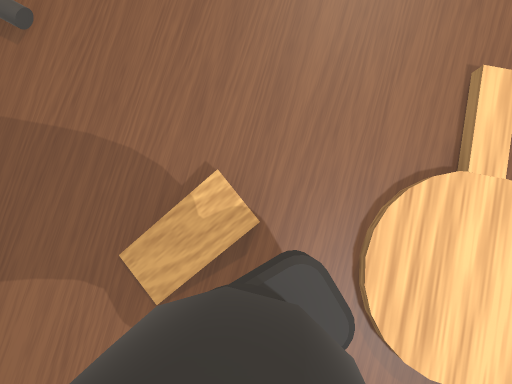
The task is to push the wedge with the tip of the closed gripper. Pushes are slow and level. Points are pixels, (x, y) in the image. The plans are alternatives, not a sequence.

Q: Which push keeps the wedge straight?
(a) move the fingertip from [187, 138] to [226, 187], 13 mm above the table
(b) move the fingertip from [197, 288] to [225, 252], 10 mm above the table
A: (b)

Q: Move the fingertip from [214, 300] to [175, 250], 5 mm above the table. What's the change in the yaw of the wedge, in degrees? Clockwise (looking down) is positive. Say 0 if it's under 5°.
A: 26

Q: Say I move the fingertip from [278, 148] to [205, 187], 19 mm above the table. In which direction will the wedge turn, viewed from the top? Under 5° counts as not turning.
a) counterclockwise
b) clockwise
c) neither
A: a

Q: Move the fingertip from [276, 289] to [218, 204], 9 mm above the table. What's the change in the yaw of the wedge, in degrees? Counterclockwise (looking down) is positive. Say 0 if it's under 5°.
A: 26

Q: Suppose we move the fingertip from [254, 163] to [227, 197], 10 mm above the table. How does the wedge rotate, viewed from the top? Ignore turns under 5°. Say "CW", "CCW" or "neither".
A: neither

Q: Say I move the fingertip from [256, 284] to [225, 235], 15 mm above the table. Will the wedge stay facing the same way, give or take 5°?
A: No

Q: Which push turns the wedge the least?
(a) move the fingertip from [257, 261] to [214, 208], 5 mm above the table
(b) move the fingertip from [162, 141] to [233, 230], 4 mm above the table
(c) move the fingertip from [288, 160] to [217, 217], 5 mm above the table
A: (c)
